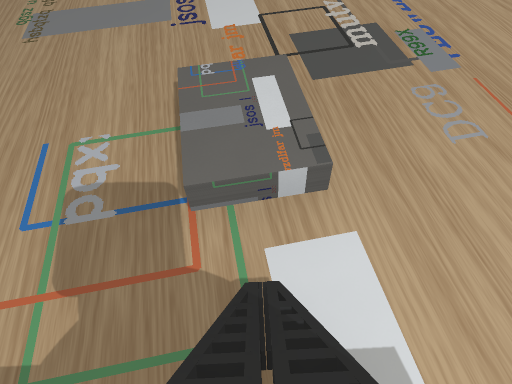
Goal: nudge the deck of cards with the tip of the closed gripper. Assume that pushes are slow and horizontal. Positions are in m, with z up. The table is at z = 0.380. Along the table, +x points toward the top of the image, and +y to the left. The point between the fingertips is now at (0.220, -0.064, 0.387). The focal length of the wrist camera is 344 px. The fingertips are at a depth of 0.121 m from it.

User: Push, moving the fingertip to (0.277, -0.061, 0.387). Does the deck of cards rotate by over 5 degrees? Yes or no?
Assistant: No

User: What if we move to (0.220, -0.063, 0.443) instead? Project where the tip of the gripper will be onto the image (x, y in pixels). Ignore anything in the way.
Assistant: (250, 189)

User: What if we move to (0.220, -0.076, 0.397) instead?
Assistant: (298, 276)
